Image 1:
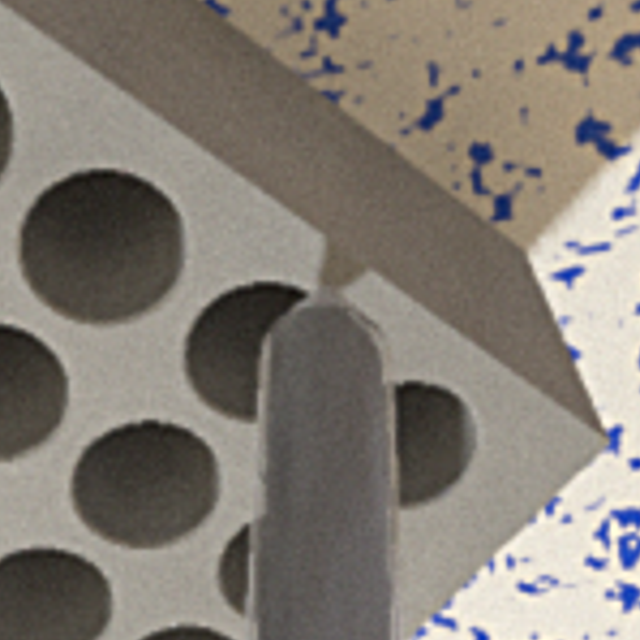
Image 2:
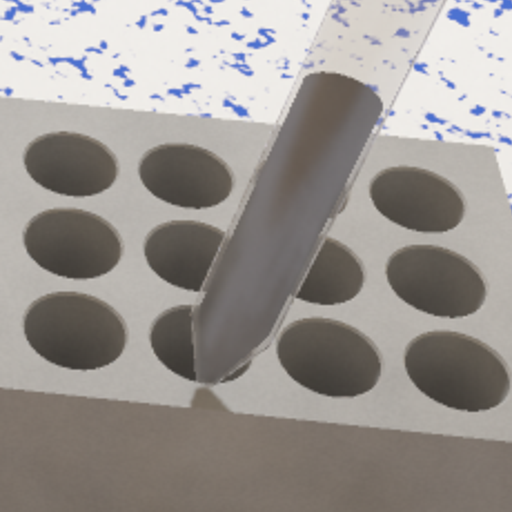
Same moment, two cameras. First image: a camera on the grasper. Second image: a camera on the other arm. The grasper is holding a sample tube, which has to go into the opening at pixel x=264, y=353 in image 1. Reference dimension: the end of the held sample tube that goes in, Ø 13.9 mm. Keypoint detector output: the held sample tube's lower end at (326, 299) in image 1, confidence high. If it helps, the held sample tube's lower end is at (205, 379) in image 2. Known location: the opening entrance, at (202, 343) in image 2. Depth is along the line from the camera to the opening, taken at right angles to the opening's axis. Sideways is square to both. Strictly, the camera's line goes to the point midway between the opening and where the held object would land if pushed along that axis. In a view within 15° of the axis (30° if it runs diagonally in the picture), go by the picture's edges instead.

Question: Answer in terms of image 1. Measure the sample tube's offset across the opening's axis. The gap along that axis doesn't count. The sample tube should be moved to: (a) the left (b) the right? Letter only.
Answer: a
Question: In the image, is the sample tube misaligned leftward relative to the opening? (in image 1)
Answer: No
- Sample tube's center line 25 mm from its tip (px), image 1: (326, 432)
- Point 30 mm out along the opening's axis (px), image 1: (298, 512)
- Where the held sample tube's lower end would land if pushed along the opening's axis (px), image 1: (324, 291)
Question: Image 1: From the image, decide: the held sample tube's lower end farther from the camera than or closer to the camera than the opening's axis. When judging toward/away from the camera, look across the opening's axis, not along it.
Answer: Closer
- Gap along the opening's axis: 1.8 mm
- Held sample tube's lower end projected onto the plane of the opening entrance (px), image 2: (203, 386)
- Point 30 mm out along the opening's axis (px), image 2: (250, 214)
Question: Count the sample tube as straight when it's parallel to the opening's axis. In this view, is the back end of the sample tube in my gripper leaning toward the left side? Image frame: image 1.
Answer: Yes
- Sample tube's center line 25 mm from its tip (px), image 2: (261, 264)
